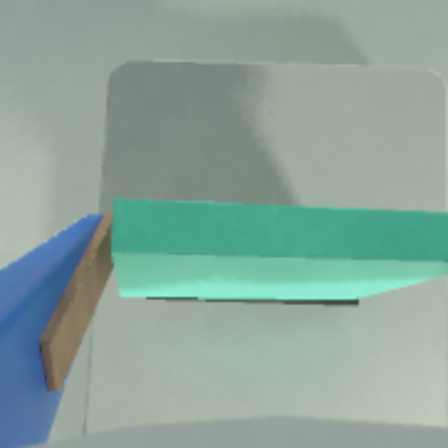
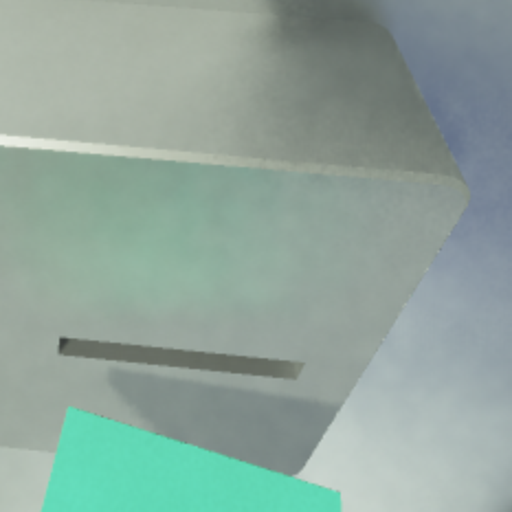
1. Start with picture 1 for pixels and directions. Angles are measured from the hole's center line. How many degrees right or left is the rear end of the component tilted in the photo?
11° right.

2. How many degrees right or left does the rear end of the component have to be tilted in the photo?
11° left.

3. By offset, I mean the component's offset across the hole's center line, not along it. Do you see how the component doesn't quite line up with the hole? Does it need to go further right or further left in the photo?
It needs to go further right.

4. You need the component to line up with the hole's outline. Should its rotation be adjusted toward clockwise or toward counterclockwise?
It should be adjusted toward clockwise.
